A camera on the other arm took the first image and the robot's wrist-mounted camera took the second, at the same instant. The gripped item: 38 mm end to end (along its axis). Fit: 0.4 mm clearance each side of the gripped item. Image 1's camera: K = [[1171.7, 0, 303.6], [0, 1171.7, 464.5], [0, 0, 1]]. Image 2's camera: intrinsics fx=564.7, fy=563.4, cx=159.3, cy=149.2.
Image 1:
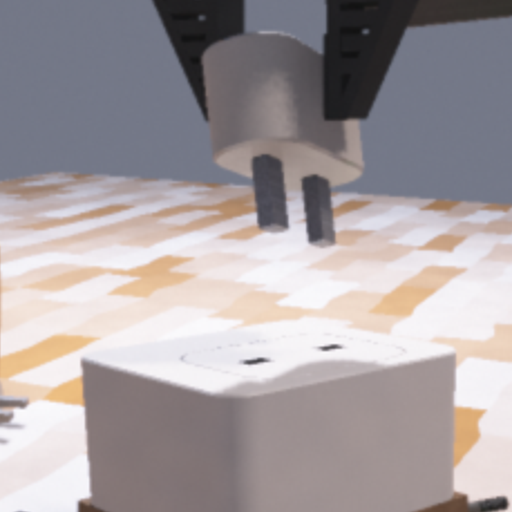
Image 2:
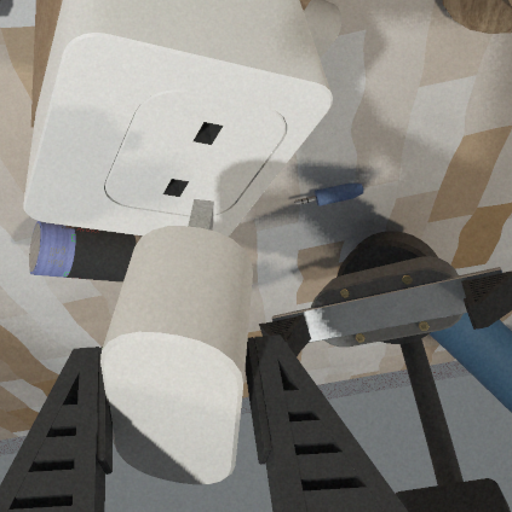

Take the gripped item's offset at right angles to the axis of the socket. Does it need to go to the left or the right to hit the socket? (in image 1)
left
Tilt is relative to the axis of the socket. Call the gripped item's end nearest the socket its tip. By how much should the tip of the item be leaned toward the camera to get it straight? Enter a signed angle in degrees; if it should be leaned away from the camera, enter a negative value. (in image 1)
-18°
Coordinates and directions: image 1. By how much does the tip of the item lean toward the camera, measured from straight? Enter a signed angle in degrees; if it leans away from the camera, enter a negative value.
18°
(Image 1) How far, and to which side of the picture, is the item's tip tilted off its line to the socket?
5° to the right
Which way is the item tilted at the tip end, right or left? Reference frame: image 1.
Right
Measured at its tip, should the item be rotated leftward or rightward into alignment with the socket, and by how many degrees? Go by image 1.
Leftward, 5°
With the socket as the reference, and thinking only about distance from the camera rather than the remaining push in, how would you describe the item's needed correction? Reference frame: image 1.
Closer to the camera
